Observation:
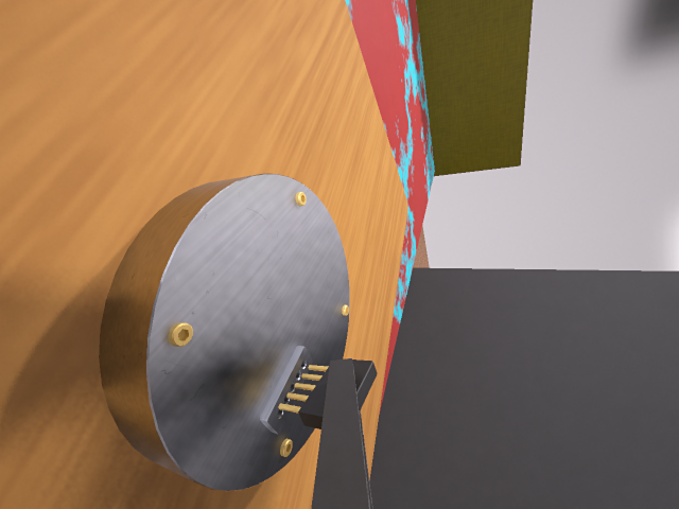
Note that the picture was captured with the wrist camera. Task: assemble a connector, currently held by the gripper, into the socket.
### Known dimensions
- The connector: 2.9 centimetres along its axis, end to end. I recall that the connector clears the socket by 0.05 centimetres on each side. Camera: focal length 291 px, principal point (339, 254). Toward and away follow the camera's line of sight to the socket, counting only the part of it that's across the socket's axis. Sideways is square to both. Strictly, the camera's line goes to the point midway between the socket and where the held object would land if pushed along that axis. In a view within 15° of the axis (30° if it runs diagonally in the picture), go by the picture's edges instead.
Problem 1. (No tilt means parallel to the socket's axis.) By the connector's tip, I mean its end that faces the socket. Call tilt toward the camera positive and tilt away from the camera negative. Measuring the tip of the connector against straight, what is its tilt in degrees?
-8°
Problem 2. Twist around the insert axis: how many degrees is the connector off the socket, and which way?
16°, clockwise
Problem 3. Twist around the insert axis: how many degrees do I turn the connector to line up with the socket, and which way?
16°, counterclockwise
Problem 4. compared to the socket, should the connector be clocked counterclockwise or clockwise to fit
counterclockwise
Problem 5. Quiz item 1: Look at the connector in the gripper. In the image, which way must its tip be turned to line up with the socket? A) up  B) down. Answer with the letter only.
A
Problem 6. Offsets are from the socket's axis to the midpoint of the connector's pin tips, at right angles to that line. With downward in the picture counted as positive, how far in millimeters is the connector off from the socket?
-0.9 mm
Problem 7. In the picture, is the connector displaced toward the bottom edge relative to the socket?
No
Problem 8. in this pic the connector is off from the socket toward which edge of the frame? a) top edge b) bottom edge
a
